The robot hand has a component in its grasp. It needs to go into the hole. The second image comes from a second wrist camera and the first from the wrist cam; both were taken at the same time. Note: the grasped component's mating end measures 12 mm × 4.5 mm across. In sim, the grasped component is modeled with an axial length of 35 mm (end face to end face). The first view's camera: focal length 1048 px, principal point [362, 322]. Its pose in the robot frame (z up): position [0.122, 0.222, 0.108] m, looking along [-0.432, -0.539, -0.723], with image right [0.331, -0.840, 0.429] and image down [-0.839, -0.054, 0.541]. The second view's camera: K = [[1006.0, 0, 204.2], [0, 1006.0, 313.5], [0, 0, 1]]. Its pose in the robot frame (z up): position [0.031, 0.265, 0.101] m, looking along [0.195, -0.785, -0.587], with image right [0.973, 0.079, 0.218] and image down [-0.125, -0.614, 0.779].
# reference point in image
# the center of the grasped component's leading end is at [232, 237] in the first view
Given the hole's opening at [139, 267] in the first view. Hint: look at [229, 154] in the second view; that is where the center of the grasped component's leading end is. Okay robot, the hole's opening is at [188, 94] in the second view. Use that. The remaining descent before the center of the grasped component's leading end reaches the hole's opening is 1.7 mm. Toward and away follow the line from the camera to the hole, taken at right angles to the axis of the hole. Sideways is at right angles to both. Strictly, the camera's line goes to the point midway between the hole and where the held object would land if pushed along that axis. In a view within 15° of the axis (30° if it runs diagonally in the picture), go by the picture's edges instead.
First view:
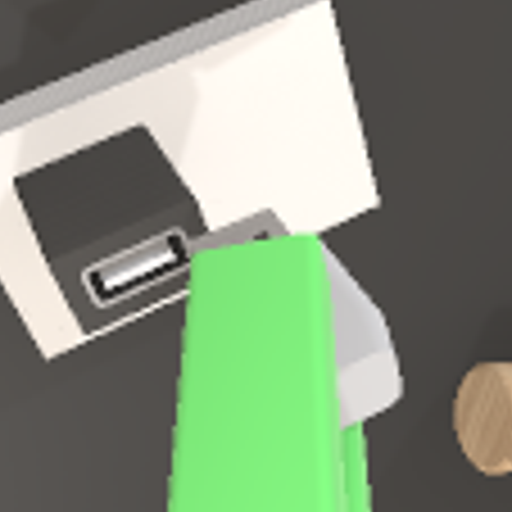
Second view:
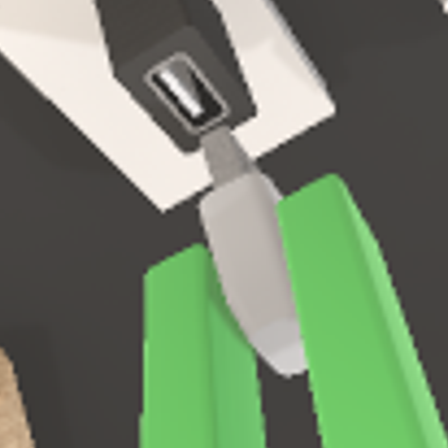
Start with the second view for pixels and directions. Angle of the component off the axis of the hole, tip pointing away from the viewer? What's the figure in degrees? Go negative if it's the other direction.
0.0
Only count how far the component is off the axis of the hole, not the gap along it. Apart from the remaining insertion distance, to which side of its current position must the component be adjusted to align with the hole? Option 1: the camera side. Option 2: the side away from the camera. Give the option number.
1
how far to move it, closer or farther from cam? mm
closer, 12 mm
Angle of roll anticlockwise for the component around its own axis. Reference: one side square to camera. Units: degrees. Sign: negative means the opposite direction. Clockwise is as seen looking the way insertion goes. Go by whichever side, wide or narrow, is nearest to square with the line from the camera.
13.0
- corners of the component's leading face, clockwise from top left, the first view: [184, 241], [270, 205], [277, 233], [194, 268]
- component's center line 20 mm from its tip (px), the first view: [290, 320]
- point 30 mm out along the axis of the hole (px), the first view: [216, 407]
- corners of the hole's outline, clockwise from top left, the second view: [148, 76], [181, 55], [226, 111], [195, 130]
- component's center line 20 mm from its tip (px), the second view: [263, 255]
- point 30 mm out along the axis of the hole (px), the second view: [239, 255]
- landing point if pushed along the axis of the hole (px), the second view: [226, 146]
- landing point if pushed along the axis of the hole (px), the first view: [227, 231]
